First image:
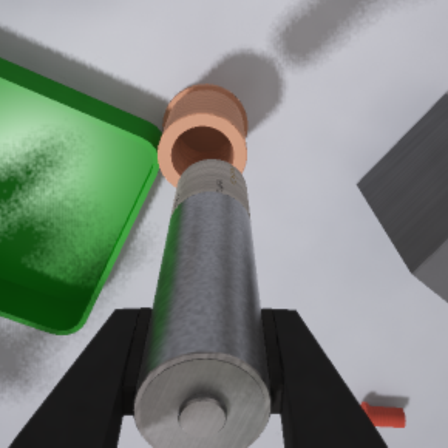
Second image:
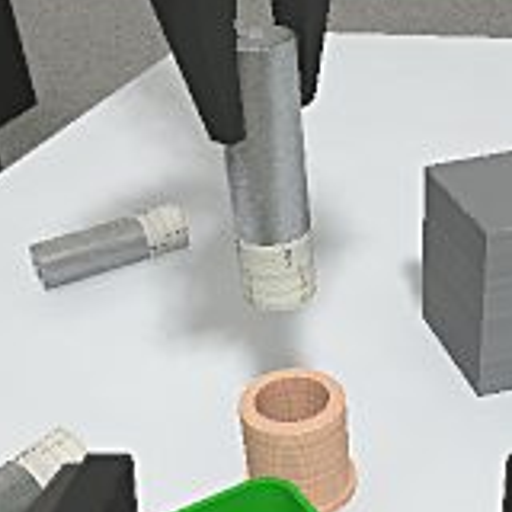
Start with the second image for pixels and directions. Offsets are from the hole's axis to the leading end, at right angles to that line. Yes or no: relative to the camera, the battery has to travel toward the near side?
Yes
